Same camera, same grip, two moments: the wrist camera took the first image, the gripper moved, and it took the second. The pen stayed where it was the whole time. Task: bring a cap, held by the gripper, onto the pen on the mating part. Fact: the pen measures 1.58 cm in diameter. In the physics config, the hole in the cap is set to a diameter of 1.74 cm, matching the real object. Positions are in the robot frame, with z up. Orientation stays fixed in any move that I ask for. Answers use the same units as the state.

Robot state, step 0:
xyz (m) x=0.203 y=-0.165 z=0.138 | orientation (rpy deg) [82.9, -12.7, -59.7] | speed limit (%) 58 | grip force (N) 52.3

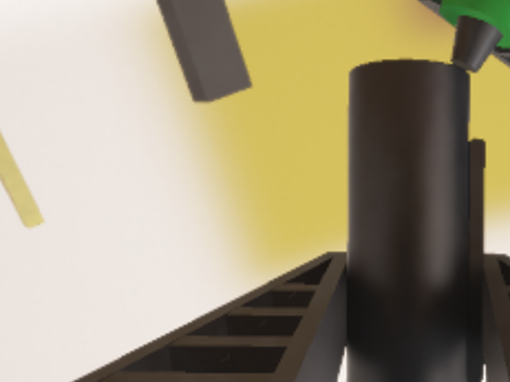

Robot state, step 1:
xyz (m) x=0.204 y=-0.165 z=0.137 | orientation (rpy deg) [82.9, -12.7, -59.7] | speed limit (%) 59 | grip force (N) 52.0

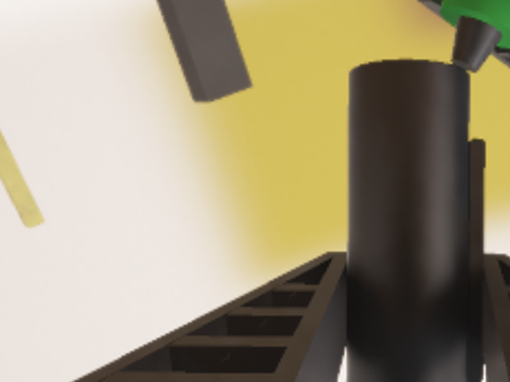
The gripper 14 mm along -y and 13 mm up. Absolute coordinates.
x=0.204 y=-0.179 z=0.150

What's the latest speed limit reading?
59%

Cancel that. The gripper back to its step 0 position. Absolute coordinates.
x=0.203 y=-0.165 z=0.138
